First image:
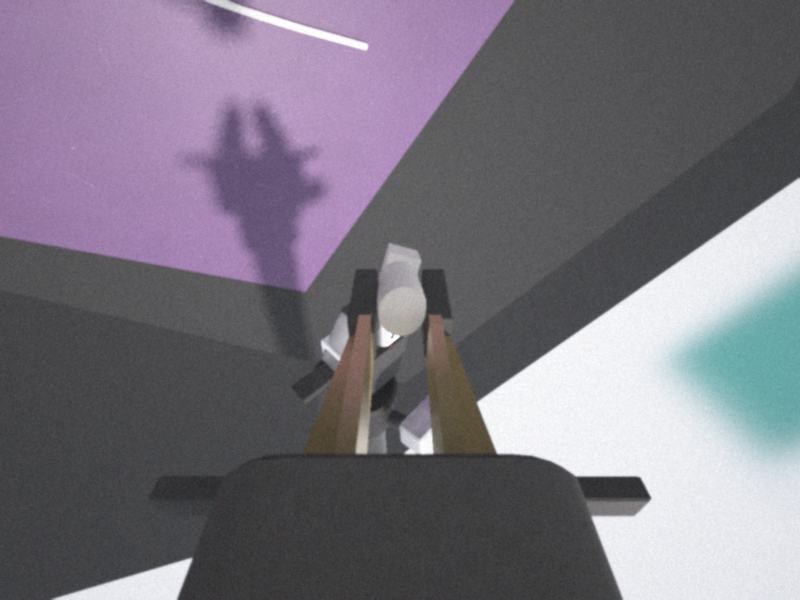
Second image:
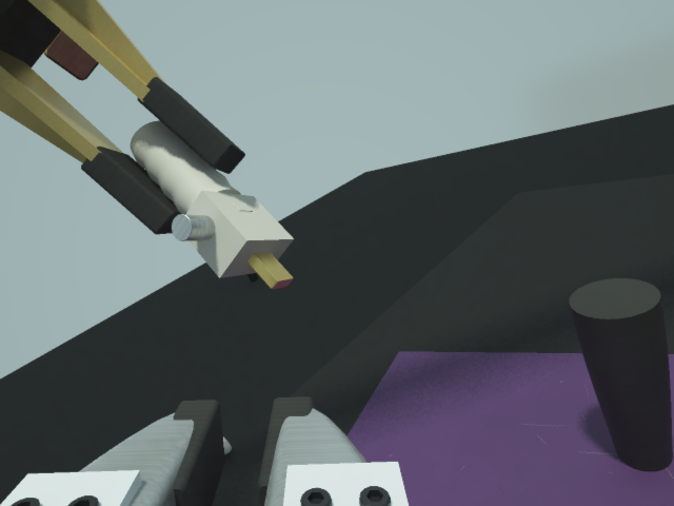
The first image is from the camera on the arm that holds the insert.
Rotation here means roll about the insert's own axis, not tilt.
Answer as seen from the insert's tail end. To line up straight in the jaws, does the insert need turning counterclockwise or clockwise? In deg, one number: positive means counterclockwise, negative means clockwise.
+15.4

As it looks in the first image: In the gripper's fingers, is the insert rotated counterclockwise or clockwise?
clockwise

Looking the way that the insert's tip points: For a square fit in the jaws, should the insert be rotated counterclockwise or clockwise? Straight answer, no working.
counterclockwise
